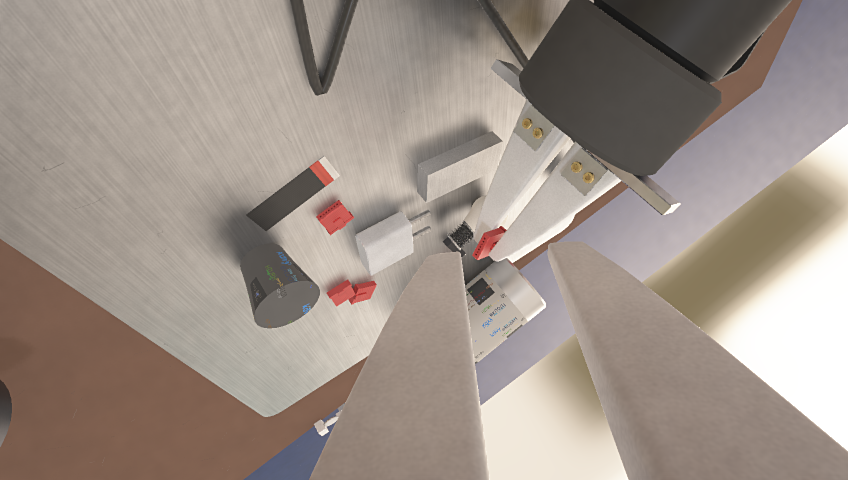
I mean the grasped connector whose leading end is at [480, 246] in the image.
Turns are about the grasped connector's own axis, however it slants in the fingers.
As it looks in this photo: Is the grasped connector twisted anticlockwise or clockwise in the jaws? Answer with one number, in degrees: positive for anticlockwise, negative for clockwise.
6
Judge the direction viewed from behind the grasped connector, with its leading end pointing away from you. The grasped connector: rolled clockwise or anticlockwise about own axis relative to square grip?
Clockwise
